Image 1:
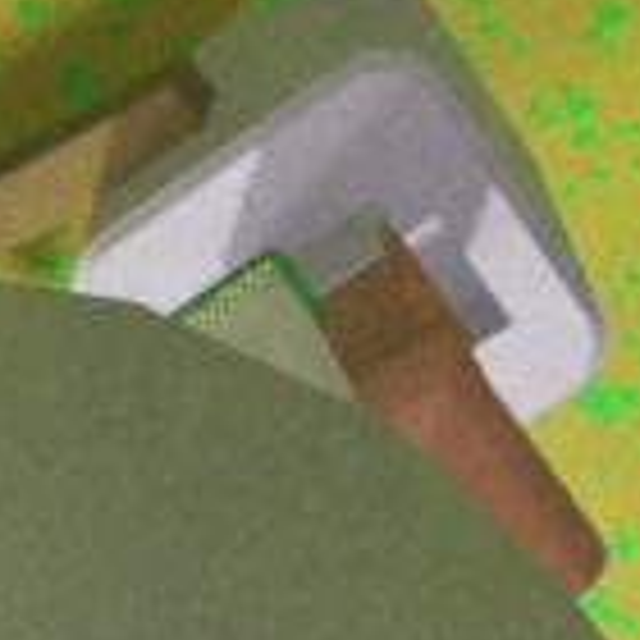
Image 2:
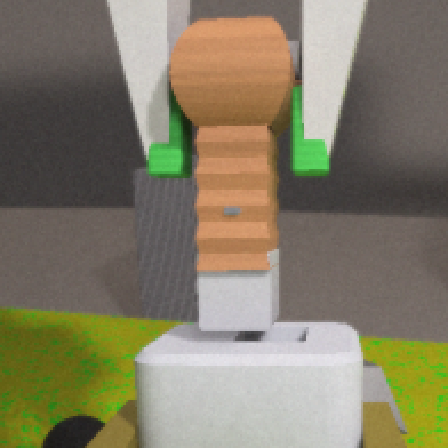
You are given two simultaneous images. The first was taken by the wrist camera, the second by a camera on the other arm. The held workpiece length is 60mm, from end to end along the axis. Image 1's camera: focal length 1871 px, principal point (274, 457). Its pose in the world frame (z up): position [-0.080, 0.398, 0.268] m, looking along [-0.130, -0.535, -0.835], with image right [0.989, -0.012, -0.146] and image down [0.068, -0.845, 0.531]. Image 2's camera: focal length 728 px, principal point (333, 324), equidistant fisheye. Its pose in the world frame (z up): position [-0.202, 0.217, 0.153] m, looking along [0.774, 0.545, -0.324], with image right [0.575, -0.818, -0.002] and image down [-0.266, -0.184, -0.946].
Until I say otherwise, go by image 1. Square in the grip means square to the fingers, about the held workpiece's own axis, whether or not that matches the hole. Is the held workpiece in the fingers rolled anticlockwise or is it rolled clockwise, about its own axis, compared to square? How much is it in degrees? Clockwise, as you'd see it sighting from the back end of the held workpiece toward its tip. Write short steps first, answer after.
Across its tip, its midline runs from (254, 355) to (409, 253)
Square in the fingers, that would run from (254, 355) to (409, 253)
So it's rolled about 0°
Answer: 0 degrees

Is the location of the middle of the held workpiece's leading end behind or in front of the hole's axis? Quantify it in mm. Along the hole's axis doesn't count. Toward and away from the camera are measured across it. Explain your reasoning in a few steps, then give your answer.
Image 1: tip at (330, 305), hole at (392, 324)
Image 2: tip at (241, 324), hole at (273, 333)
Let g be the gap along the axis, d the offset away from image 1's camera, and s the offset to the right in image 1
s ≈ -5.8 mm
In image 1 it looks -2.8 mm out along the axis: 0.38 g + 0.92 d + 0.04 s = -2.8
In image 2 it looks 1.9 mm out along the axis: 0.99 g - 0.08 d + 0.13 s = 1.9
Solving: g = 2.4 mm, d = -3.8 mm
Answer: In front, 3.8 mm

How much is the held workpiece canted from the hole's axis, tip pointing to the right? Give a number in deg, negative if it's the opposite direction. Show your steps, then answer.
Tip at (330, 305)
10 mm back along its center line: (334, 345)
If it were straight, that would be at (334, 345)
The difference has a component of 0.0 px to the left
At about 10.69 px/mm, that's 0.0 / 10.69 = 0.0 mm
Its back end leans asin(0.0 / 10) = 0° that way
Answer: 0

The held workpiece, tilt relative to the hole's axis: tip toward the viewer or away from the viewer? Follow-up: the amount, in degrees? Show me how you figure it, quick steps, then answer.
Tip at (330, 305)
10 mm back along its center line: (334, 345)
If it were straight, that would be at (334, 345)
The difference has a component of 0.0 px away from the viewer
At about 9.85 px/mm, that's 0.0 / 9.85 = 0.0 mm
Its back end leans asin(0.0 / 10) = 0° that way
Answer: 0 degrees
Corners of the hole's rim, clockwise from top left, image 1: (270, 325), (436, 214), (514, 323), (350, 428)
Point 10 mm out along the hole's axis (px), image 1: (399, 363)
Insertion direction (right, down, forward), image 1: [-0.01, -0.44, 0.90]
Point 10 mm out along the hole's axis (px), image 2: (272, 284)
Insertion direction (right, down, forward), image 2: [0.00, 0.99, 0.14]
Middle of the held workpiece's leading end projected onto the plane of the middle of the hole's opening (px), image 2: (241, 335)
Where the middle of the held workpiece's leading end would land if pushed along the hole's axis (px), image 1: (330, 296)
